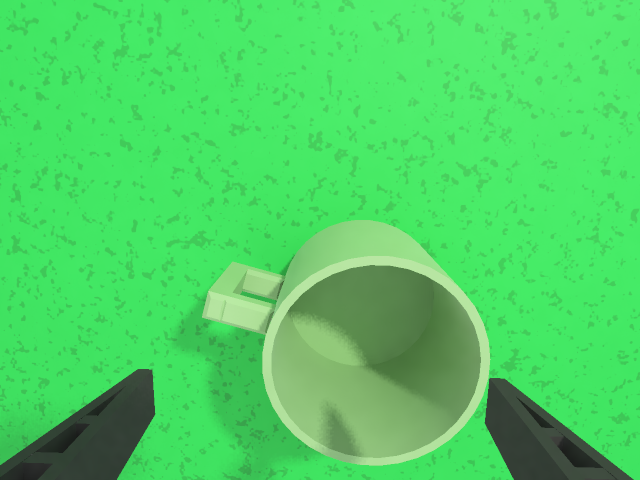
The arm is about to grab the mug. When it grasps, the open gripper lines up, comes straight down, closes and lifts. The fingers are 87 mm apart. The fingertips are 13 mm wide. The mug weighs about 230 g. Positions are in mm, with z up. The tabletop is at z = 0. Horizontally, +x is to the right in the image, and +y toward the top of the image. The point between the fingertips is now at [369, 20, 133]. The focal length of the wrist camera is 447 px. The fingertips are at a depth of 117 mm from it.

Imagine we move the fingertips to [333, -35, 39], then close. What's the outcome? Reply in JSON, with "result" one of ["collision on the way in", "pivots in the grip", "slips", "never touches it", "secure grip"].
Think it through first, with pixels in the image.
Open fingertips: [163, 389] and [338, 393]
Their height above the table: 39 mm
Way in: a finger hits the mug at [350, 453].
Answer: {"result": "collision on the way in"}
